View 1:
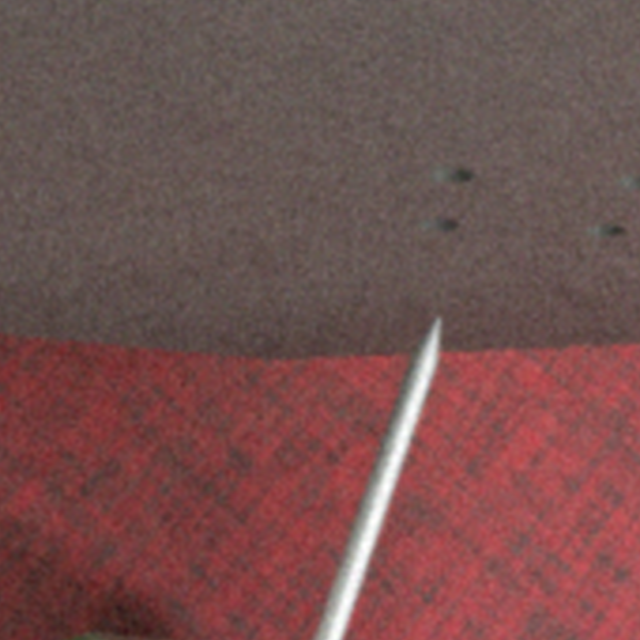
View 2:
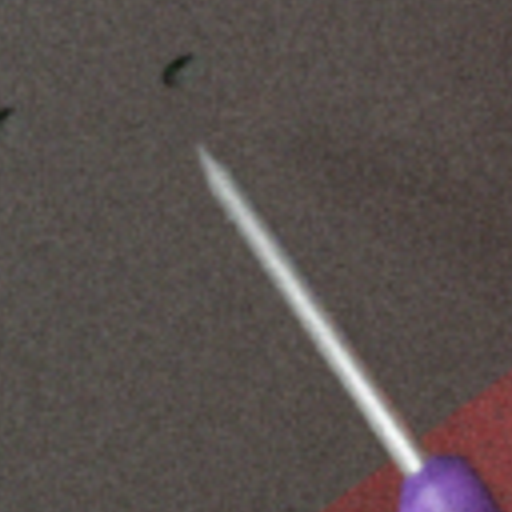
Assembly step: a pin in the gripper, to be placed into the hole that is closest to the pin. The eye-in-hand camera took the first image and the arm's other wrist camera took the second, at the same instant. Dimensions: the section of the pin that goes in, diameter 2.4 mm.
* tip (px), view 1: (438, 317)
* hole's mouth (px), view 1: (437, 225)
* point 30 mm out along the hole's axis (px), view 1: (433, 581)
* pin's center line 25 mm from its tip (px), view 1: (338, 605)
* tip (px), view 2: (199, 145)
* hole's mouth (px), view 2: (183, 71)
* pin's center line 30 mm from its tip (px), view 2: (405, 446)
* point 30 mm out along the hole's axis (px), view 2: (326, 330)
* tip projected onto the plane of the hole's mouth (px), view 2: (162, 77)
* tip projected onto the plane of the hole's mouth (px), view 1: (439, 220)
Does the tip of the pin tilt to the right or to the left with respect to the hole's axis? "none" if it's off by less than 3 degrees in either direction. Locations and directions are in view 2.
left
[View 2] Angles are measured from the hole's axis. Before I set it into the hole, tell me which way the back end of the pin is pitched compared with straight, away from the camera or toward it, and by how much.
Away from the camera by 21°
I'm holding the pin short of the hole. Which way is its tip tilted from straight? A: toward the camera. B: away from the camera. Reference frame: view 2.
A
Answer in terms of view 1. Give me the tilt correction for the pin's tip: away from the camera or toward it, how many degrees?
Away from the camera, 12°
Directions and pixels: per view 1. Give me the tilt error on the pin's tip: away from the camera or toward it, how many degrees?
Toward the camera, 12°
